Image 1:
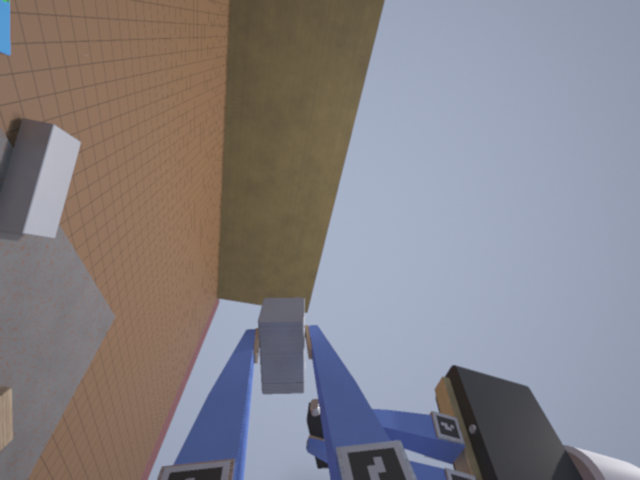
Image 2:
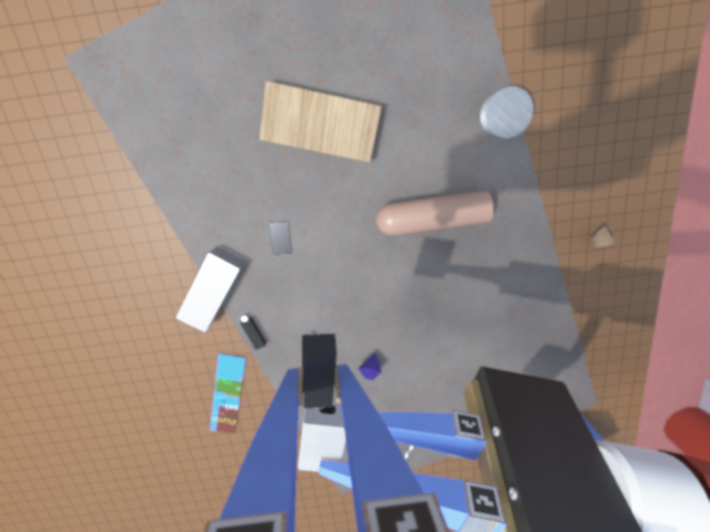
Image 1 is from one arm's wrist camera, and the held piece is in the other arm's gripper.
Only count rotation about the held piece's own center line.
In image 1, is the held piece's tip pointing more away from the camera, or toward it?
Toward
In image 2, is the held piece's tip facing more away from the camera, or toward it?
Away
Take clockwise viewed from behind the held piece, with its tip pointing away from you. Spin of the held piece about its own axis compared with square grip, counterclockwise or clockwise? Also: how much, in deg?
1° clockwise
